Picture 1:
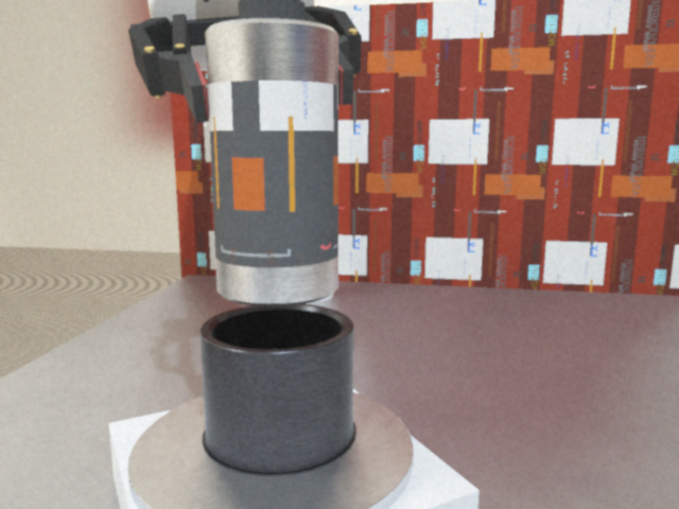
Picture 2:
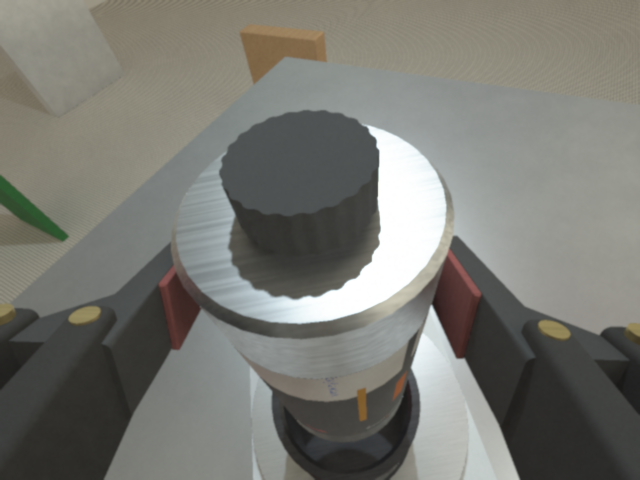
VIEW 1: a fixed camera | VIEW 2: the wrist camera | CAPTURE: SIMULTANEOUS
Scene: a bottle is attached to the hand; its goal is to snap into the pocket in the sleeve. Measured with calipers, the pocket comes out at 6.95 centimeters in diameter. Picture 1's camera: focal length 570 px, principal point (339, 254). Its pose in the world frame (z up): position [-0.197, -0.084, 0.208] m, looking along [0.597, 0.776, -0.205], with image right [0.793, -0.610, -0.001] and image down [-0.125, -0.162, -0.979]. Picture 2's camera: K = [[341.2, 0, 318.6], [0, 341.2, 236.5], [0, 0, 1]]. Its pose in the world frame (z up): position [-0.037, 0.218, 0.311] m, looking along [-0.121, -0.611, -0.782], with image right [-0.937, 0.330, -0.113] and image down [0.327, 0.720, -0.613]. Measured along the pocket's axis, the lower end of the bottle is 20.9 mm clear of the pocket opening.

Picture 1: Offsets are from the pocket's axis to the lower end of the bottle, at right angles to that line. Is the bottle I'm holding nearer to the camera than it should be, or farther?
It's nearer than it should be.
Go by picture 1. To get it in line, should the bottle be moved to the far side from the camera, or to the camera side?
To the far side from the camera, 5 mm.
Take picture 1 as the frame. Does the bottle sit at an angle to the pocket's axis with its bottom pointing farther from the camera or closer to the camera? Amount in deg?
0°
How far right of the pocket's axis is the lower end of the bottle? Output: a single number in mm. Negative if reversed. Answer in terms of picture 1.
1
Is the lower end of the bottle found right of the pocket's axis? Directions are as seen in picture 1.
yes
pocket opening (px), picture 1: (277, 324)
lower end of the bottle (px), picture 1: (278, 289)
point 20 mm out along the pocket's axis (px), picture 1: (276, 288)
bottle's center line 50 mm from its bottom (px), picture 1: (276, 194)
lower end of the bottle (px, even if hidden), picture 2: (341, 372)
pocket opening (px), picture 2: (344, 393)
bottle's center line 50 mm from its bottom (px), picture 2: (334, 334)
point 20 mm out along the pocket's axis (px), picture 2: (341, 384)
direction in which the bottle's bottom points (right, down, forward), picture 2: [0.11, 0.61, 0.78]
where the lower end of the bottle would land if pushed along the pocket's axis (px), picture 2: (344, 383)
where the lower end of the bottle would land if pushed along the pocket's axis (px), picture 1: (279, 327)
